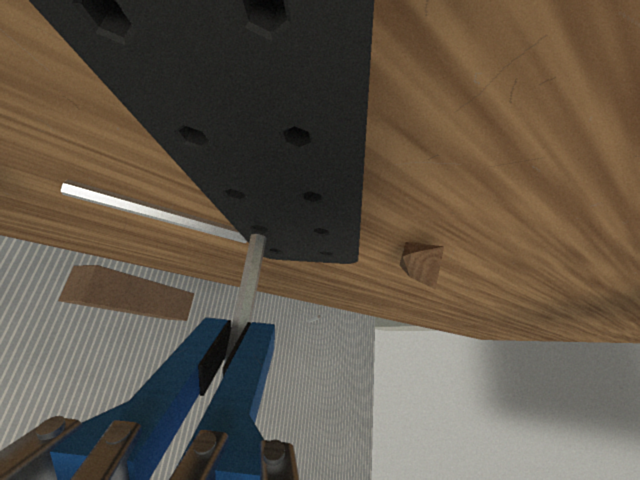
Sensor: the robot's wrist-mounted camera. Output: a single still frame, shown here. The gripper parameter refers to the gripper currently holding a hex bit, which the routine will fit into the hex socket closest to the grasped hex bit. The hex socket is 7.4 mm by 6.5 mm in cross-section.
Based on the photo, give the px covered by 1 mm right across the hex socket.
2.3
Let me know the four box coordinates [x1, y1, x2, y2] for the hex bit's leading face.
[252, 233, 265, 237]
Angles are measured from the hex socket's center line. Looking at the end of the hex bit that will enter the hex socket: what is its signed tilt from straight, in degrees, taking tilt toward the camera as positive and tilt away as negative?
4°
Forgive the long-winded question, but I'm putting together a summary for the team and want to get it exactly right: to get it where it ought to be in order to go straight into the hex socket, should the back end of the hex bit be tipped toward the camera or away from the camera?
Toward
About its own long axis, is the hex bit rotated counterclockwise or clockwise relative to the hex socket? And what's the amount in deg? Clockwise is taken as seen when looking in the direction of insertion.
Can't tell exactly from this view: somewhere between 15 degrees clockwise and 14 degrees counterclockwise. I'd look again from closer, or from another side.
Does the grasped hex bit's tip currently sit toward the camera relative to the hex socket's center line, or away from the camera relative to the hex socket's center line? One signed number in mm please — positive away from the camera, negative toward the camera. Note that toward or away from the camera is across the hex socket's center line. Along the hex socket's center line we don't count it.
-0.8
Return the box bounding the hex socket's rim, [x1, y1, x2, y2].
[251, 226, 267, 232]
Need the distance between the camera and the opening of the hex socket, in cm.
13.0 cm
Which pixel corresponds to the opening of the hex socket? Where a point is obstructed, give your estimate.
[259, 229]
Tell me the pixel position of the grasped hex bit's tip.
[259, 235]
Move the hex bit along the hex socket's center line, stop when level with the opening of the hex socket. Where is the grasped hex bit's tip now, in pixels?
[260, 228]
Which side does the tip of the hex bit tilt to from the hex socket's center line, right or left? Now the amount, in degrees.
0 degrees
